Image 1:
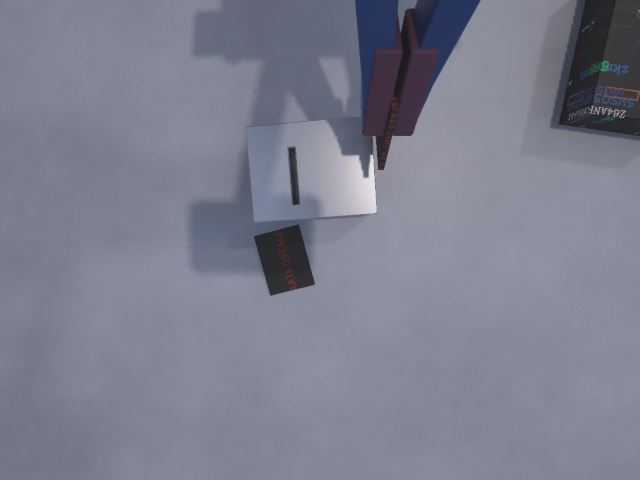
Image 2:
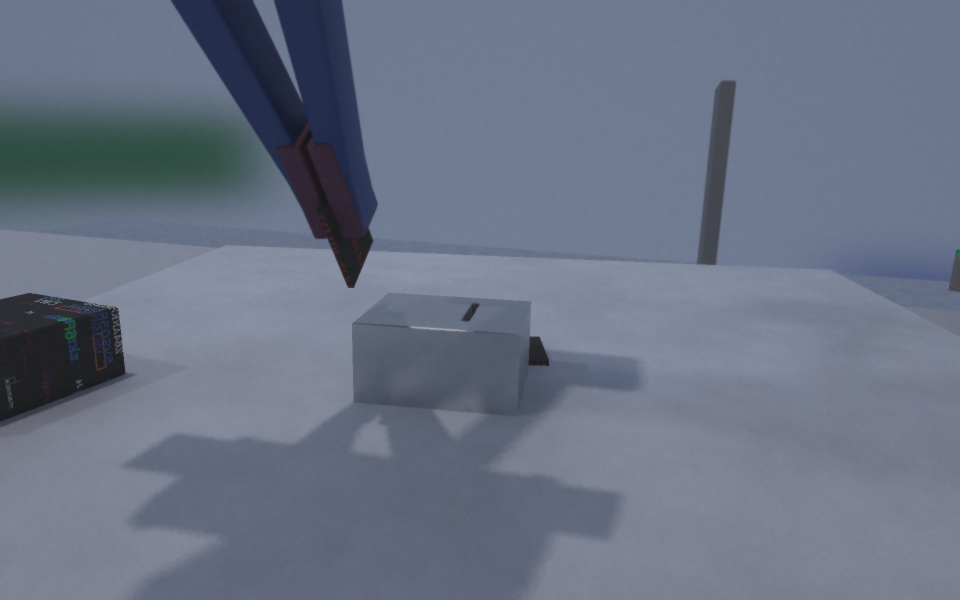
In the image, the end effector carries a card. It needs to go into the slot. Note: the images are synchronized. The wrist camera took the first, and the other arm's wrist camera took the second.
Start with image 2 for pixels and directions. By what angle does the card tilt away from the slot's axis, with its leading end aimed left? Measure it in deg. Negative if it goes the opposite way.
-14
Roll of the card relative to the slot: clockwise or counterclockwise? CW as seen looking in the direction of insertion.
clockwise
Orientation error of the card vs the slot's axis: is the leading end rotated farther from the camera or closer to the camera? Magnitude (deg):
farther, 28 degrees
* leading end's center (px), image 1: (378, 144)
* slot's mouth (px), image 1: (293, 175)
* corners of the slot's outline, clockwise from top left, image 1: (288, 147), (294, 147), (299, 203), (292, 204)
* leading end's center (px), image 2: (361, 264)
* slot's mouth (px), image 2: (470, 311)
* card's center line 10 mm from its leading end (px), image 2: (352, 241)
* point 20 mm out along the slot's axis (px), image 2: (471, 254)
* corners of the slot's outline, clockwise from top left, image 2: (472, 302), (480, 302), (468, 321), (460, 320)
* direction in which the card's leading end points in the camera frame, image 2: [0.17, 0.71, 0.68]
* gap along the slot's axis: 16.4 mm
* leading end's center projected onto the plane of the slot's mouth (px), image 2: (362, 310)
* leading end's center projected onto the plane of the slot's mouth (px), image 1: (376, 149)
